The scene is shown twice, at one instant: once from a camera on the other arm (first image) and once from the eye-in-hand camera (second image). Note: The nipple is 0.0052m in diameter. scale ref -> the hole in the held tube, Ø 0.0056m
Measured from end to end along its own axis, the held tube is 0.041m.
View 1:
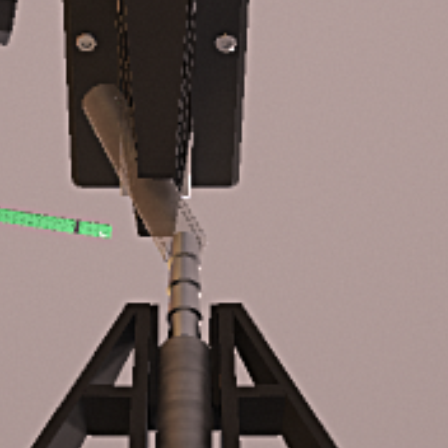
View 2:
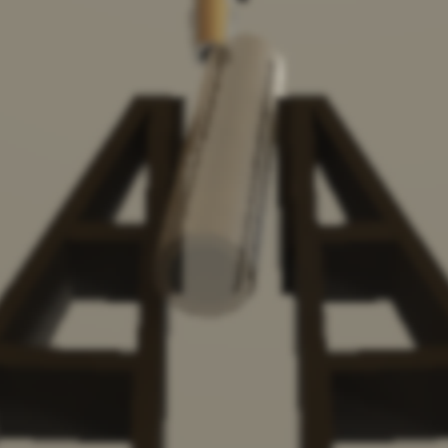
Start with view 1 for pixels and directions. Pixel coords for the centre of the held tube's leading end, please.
(185, 249)
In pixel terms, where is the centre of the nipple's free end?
(184, 240)
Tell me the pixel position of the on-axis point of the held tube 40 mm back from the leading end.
(104, 104)
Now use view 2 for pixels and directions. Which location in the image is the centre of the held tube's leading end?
(245, 68)
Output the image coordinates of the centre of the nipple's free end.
(212, 55)
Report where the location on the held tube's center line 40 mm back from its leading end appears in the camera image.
(206, 267)
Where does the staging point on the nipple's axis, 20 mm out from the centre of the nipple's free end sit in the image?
(209, 207)
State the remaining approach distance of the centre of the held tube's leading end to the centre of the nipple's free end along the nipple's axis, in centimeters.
0.15 cm
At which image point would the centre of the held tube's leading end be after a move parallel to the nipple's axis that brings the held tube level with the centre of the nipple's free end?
(245, 57)
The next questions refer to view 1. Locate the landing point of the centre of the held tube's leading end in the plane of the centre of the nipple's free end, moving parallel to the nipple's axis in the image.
(185, 255)
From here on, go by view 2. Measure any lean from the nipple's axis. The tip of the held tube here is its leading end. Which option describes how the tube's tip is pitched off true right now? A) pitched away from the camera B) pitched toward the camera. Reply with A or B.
A
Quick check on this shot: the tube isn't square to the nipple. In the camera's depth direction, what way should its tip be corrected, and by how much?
Toward the camera, 22.9°
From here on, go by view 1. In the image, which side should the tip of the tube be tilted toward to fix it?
Left
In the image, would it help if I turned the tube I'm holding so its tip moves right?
No
